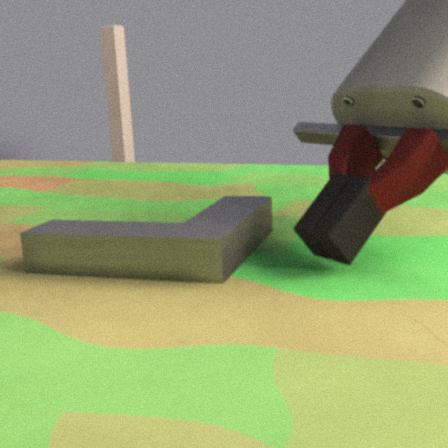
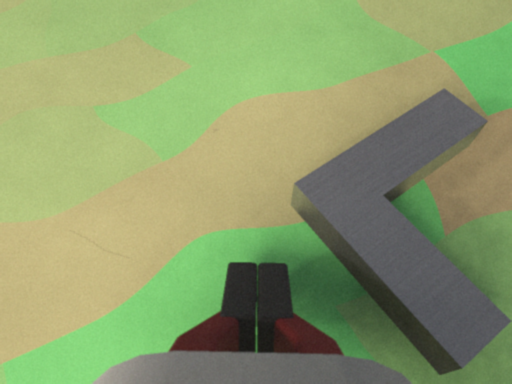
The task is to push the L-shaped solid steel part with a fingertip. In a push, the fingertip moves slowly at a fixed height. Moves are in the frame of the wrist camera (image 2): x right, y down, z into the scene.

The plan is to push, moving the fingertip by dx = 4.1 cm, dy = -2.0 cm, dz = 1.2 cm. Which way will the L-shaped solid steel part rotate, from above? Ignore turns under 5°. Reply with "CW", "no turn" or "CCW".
no turn

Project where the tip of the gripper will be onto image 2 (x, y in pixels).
(368, 221)

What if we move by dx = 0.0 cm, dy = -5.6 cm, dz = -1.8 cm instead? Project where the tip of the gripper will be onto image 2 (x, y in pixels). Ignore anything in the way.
(257, 105)
